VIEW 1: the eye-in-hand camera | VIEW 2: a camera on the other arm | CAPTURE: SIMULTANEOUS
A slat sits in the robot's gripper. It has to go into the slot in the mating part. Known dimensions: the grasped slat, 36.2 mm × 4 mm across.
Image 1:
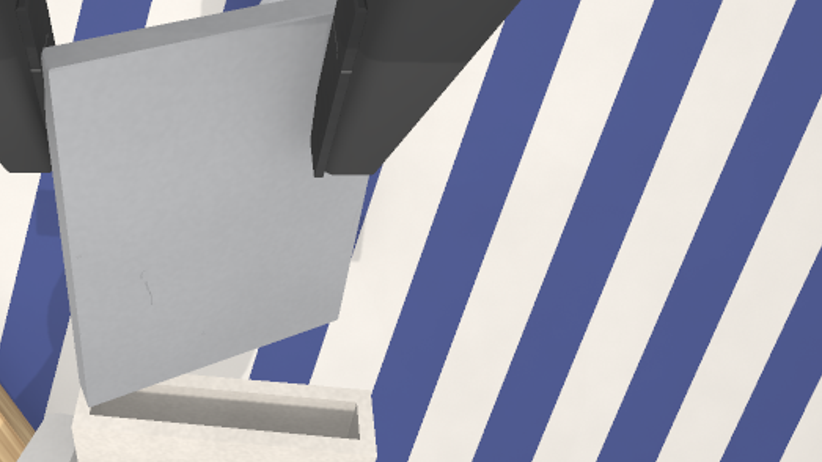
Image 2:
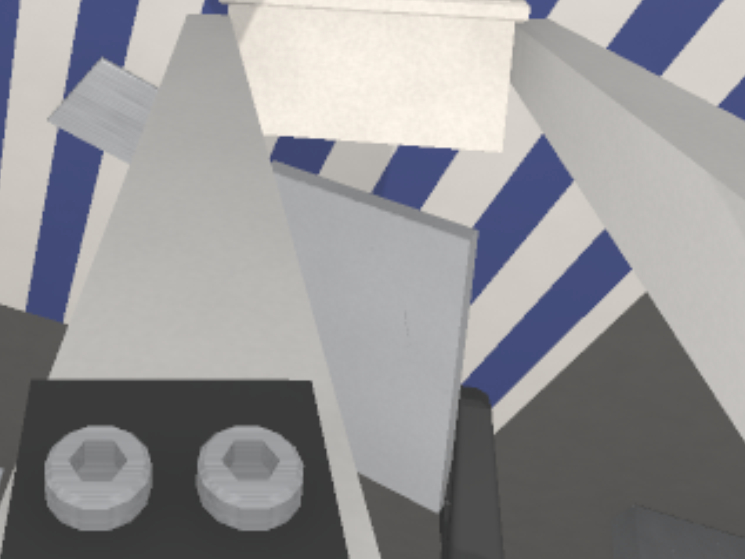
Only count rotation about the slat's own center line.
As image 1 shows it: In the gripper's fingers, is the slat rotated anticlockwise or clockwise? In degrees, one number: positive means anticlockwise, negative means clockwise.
24
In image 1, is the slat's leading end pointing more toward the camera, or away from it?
away
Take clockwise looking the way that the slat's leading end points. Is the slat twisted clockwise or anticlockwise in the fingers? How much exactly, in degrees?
anticlockwise, 24°
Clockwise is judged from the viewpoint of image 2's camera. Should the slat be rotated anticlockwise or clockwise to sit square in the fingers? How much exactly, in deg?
anticlockwise, 24°
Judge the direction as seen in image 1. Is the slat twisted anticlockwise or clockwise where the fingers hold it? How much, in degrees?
anticlockwise, 24°
